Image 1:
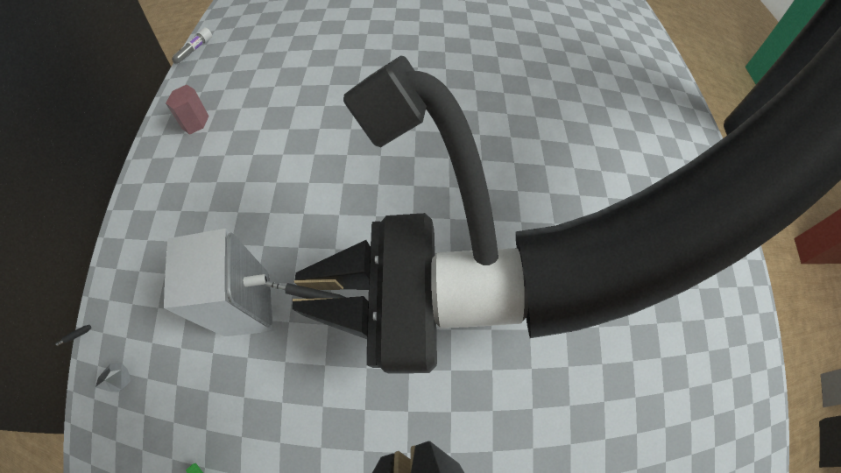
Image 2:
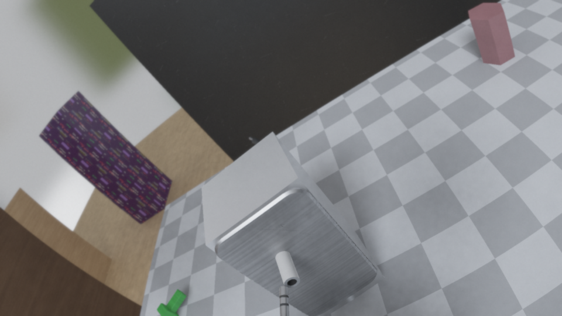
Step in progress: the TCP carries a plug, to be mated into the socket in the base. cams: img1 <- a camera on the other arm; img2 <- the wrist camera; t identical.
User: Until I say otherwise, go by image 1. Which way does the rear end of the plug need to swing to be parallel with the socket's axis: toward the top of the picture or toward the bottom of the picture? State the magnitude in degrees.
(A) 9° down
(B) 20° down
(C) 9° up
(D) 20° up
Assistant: D
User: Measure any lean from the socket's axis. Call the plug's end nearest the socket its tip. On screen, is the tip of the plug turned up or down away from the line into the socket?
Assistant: up
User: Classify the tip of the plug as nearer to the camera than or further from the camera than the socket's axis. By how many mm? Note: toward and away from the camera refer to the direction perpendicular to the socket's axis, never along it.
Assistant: Nearer, 2.4 mm
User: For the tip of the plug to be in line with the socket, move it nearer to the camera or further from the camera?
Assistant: Further
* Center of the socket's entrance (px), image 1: (266, 279)
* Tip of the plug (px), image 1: (266, 283)
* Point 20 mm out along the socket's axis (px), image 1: (295, 274)
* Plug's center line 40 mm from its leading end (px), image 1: (325, 297)
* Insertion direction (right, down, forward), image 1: [-0.98, 0.15, -0.12]
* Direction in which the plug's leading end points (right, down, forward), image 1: [-0.98, -0.20, -0.08]
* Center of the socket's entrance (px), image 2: (292, 282)
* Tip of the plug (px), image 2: (283, 286)
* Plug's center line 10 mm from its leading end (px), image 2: (284, 309)
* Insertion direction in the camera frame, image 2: [-0.24, -0.46, 0.85]
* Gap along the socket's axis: 0.6 mm
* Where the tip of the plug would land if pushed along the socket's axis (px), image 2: (283, 285)
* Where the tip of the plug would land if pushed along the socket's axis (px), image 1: (265, 283)
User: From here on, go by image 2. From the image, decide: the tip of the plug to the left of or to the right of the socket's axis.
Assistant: Left
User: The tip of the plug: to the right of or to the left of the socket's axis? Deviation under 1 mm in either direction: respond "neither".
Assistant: Left
